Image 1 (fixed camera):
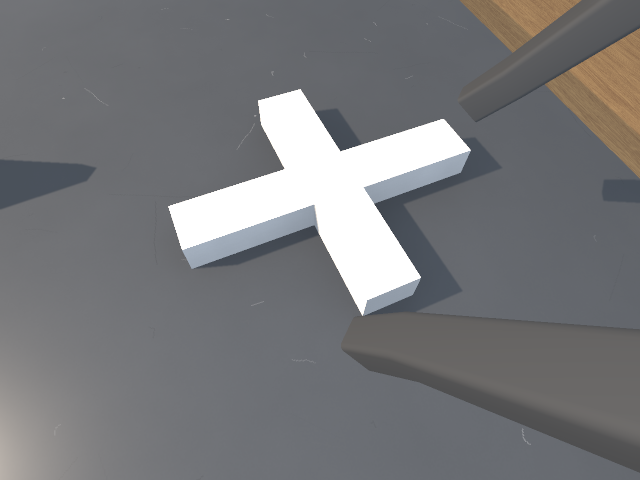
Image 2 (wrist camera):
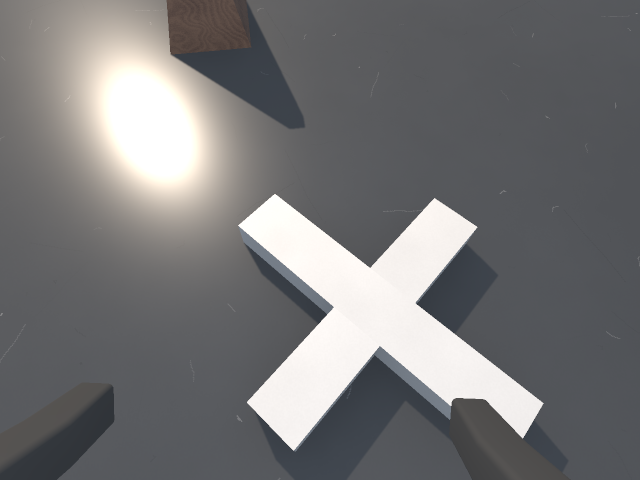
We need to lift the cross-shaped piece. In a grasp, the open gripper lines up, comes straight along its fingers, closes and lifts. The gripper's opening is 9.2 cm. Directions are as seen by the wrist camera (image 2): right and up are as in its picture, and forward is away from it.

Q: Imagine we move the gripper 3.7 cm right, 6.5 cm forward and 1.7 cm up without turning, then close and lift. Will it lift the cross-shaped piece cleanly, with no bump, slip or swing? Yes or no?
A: No
